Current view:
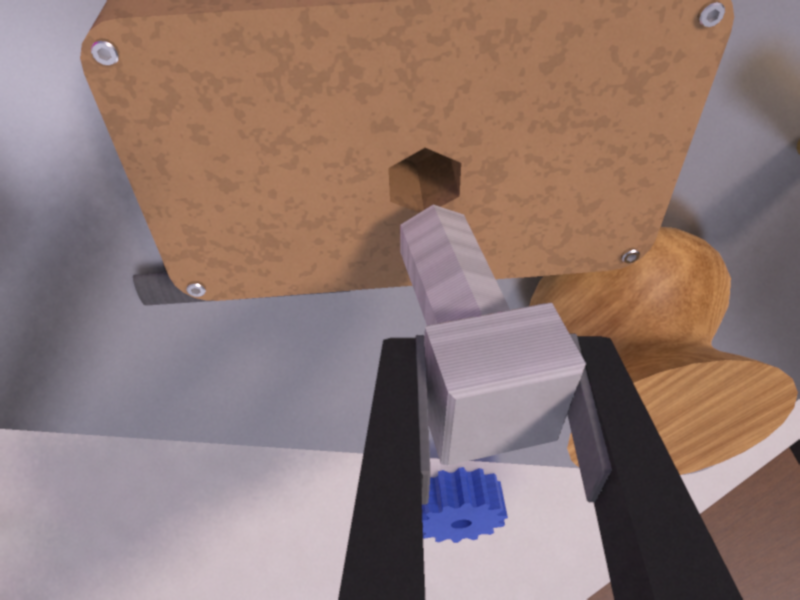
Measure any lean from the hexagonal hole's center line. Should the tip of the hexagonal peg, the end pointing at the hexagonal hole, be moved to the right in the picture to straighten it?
Yes
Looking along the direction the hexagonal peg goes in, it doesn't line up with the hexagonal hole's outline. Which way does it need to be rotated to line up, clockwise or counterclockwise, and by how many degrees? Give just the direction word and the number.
counterclockwise 2
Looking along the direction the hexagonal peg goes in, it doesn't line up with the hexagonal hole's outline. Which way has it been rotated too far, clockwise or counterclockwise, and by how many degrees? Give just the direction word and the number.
clockwise 2
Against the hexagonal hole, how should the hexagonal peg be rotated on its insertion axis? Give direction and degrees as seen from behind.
Anticlockwise 2°
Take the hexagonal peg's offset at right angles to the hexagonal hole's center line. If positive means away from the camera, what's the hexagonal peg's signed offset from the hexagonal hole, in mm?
+6.8 mm
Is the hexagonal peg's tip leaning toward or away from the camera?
It's leaning toward the camera.
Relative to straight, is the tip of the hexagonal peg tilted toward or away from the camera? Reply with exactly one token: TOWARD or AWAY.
TOWARD
